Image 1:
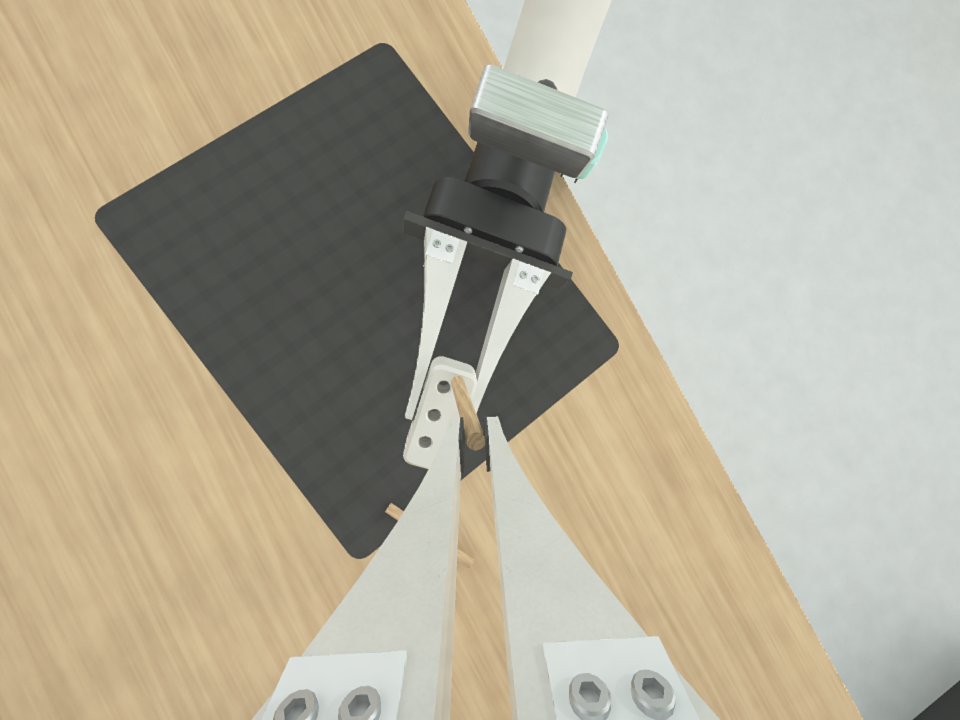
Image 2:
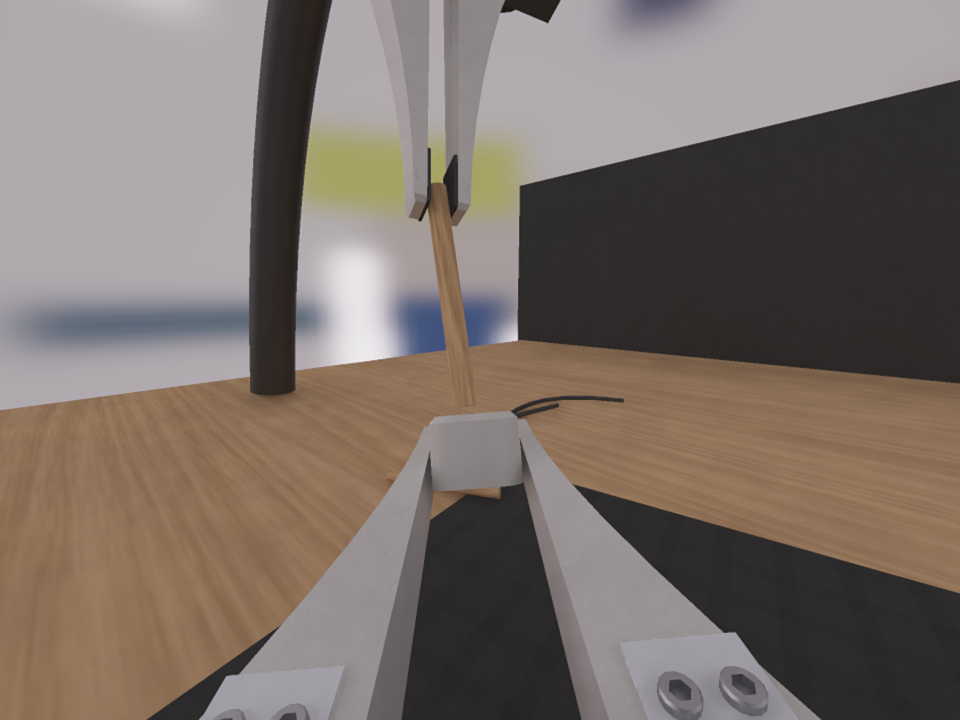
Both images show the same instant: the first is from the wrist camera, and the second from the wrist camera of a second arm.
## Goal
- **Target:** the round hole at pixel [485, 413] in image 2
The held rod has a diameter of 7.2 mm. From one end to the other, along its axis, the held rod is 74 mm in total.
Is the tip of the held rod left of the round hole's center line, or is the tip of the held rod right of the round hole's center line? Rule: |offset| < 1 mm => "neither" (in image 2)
left
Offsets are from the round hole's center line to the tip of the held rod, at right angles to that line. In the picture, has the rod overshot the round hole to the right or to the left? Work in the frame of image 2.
It has overshot to the left.
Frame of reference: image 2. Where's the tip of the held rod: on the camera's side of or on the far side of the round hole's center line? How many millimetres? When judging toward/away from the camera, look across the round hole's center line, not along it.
6.2 mm to the camera's side
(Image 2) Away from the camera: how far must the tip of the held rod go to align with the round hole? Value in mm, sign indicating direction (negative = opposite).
6.2
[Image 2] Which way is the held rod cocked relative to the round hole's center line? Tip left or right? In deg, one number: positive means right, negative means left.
4
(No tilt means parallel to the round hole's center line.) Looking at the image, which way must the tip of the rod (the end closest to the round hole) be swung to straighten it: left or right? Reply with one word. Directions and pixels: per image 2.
left
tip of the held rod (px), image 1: (457, 382)
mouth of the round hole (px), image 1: (443, 387)
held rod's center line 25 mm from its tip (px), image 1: (462, 397)
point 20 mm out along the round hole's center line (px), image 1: (443, 399)
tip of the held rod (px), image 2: (465, 406)
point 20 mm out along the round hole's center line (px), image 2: (480, 353)
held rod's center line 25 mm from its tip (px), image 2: (455, 329)
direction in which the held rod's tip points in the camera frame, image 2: [0.14, 0.98, -0.14]
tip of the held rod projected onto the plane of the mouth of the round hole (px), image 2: (466, 414)
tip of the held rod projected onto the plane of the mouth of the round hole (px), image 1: (457, 380)
